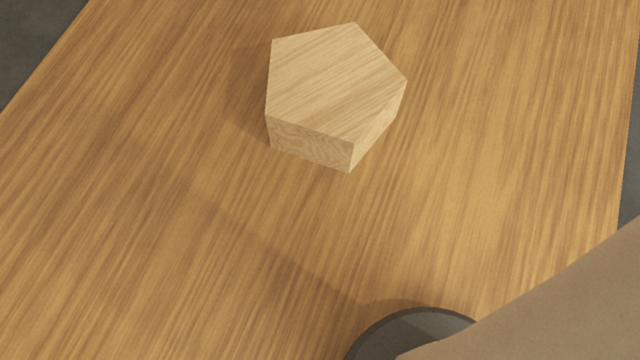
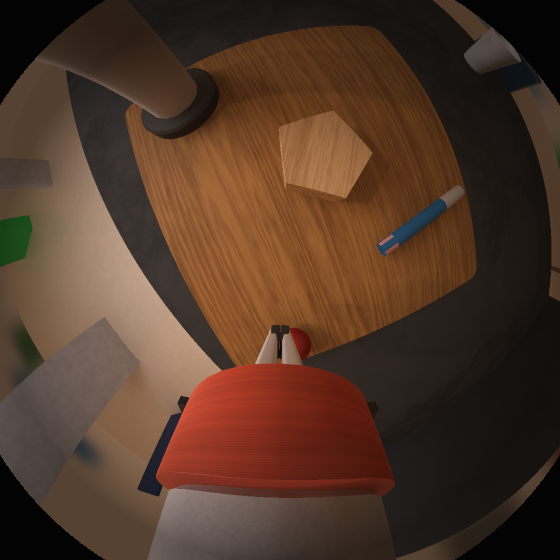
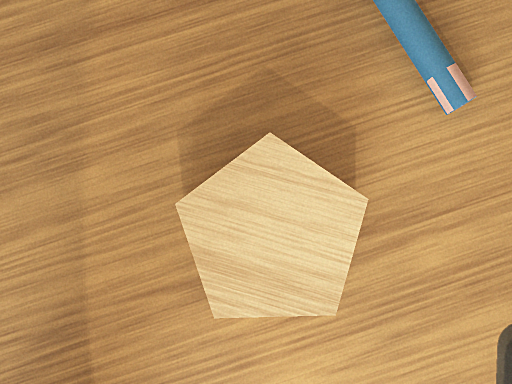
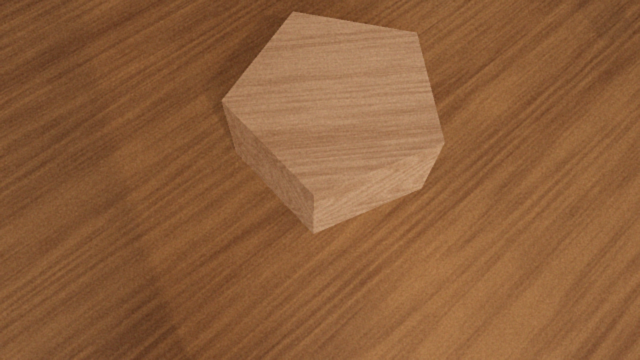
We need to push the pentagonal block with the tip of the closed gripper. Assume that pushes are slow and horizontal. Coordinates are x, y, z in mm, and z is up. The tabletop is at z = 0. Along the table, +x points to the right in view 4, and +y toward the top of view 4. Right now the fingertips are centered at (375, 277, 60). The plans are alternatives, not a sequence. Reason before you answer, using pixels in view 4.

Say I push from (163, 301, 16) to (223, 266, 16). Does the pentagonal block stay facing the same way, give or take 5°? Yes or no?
Center of mass: (335, 120)
Path: (185, 51) to (326, 121)
Looking along the push, its line passes 1 mm right of the center of mass.
That leaves almost no lever to turn it.
Answer: Yes

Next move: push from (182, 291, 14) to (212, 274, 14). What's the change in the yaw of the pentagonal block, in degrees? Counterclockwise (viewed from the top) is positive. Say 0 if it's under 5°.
Center of mass: (335, 120)
Path: (229, 72) to (298, 106)
Looking along the push, its line passes 1 mm left of the center of mass.
That leaves almost no lever to turn it.
Answer: 0

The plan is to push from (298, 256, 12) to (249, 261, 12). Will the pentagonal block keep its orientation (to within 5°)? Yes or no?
Center of mass: (335, 120)
Path: (512, 148) to (388, 136)
Looking along the push, its line passes 1 mm left of the center of mass.
That leaves almost no lever to turn it.
Answer: Yes
